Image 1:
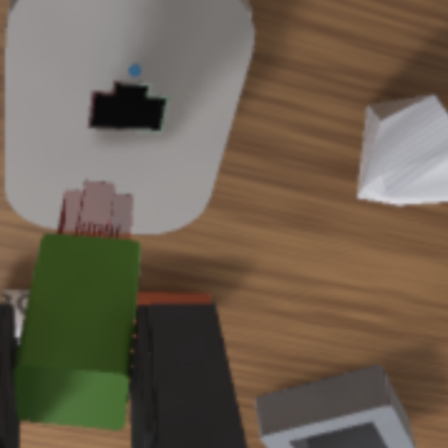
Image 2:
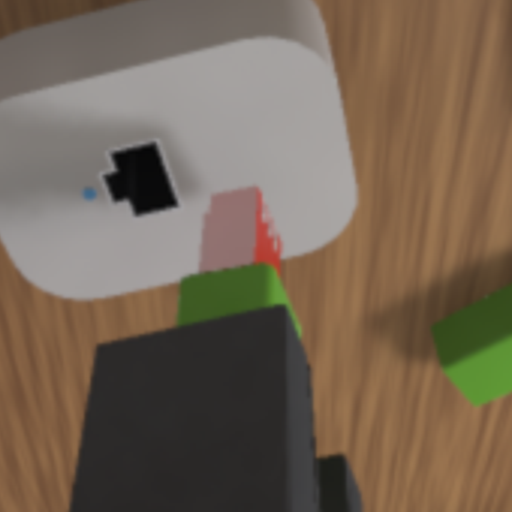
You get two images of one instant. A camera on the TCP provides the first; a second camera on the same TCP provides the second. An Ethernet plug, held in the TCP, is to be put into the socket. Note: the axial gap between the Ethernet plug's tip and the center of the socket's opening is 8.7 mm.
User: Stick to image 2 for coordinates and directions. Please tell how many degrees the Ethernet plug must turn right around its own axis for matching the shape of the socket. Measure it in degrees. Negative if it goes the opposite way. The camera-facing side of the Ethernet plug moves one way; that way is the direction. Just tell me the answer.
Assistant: +4
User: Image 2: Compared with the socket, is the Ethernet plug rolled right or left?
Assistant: left
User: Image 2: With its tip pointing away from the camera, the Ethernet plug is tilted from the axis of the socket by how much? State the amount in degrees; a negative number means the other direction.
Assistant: -8
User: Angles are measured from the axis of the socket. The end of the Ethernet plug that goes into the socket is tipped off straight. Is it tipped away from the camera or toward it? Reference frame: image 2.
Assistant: toward
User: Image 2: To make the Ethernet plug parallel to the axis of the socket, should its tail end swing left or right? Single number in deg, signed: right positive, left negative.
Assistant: +6
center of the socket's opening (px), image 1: [128, 112]
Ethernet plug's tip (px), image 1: [99, 206]
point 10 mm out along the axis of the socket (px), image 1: [130, 153]
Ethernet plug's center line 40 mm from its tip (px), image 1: [72, 383]
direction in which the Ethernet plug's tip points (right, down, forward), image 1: [0.11, -0.71, 0.70]
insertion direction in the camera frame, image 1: [0.00, -0.81, 0.59]
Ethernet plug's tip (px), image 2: [247, 217]
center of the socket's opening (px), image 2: [145, 180]
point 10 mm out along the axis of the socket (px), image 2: [145, 225]
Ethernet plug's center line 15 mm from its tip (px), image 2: [242, 303]
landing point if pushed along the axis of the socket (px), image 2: [243, 178]
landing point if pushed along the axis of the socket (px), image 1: [98, 171]
